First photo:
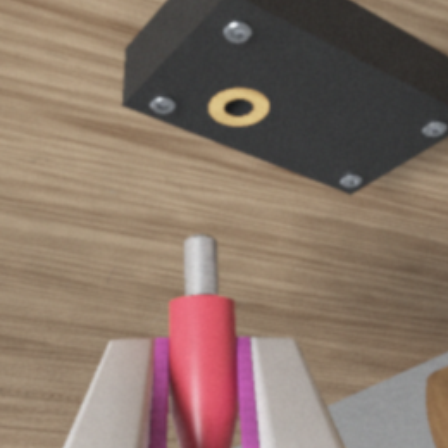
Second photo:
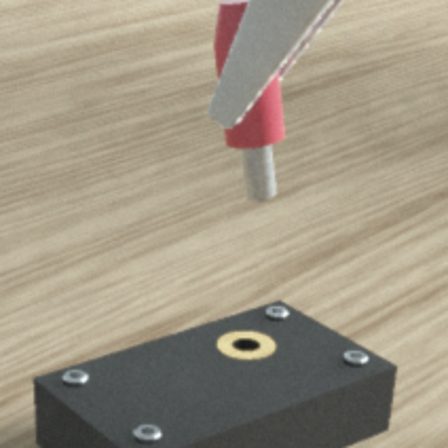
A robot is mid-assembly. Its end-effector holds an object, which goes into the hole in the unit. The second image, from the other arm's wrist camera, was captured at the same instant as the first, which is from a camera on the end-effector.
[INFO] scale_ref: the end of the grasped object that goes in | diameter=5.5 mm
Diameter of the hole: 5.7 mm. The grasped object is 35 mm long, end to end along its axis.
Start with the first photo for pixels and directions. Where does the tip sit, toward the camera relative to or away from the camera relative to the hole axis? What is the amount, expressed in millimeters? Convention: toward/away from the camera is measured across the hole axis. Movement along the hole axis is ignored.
0 mm

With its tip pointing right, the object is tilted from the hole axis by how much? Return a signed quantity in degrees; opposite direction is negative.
-1

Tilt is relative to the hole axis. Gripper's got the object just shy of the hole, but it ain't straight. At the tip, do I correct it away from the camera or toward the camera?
Away

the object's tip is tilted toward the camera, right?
yes
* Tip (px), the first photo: (200, 237)
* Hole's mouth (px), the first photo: (238, 107)
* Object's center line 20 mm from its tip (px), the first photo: (203, 359)
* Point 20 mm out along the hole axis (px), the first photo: (242, 201)
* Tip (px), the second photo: (261, 198)
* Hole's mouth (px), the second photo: (246, 345)
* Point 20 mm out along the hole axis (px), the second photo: (252, 246)
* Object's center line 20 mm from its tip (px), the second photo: (249, 88)
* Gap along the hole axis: 26 mm
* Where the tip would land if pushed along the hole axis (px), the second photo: (253, 328)
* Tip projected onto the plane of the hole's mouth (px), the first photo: (200, 110)

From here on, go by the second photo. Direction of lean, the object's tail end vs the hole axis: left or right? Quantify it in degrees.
10° left

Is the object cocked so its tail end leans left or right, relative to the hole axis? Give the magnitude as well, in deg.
10° left

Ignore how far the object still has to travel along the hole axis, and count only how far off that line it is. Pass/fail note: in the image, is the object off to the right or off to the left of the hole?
Off to the right

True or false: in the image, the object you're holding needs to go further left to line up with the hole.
True
